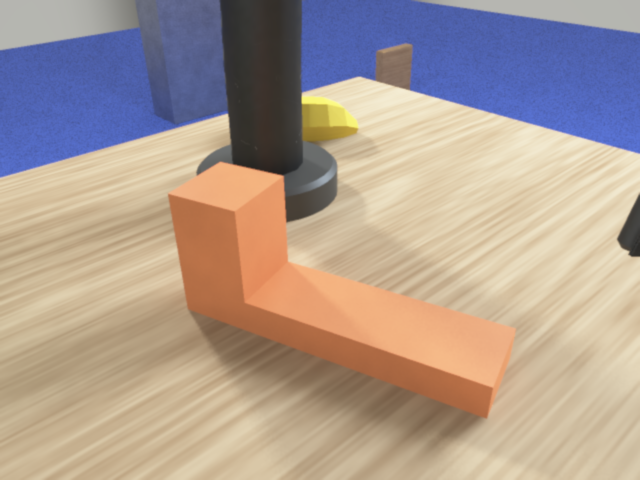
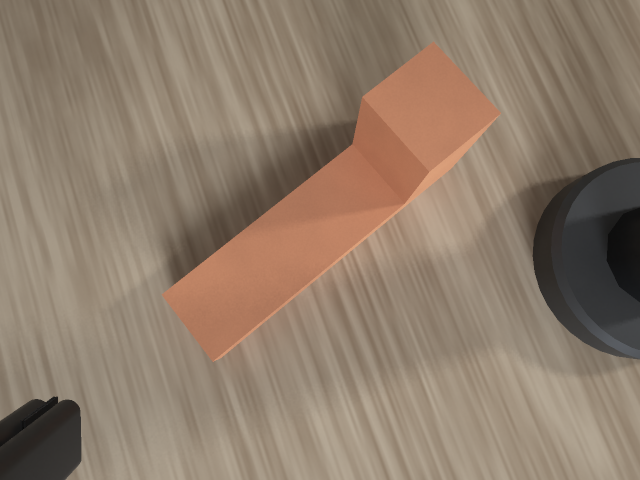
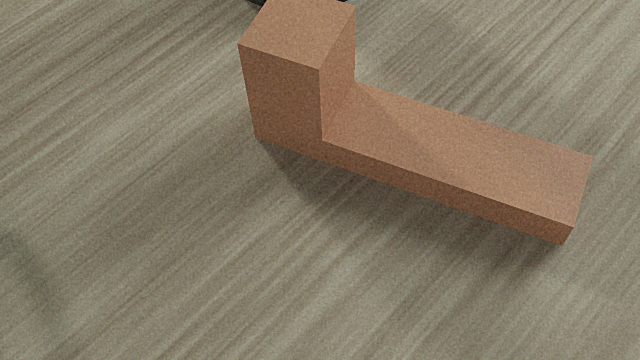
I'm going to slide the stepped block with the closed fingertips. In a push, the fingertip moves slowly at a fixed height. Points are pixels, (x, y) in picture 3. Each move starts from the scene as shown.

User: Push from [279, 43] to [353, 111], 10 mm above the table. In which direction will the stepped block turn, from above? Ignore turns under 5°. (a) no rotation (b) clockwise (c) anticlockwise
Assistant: c

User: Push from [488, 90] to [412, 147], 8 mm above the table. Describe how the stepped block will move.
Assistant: It slides, and turns clockwise by about 25° (seen from above).

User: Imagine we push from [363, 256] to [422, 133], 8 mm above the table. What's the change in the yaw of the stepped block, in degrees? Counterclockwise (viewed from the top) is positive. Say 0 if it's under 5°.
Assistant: 35

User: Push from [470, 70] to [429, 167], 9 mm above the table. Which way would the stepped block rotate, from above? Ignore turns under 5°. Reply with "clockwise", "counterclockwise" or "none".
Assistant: clockwise

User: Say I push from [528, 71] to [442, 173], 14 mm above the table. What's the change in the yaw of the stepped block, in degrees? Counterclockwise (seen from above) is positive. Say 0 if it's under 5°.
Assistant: -31

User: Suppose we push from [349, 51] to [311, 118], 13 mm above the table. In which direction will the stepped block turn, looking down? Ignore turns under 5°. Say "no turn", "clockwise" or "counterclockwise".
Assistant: counterclockwise

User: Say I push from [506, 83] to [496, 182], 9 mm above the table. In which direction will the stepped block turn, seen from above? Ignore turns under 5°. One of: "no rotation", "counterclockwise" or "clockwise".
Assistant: clockwise

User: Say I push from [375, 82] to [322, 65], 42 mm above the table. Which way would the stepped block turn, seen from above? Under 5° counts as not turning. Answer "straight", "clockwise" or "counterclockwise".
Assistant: straight

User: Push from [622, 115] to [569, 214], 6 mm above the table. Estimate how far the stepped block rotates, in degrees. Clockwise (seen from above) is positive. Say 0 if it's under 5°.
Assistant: 17
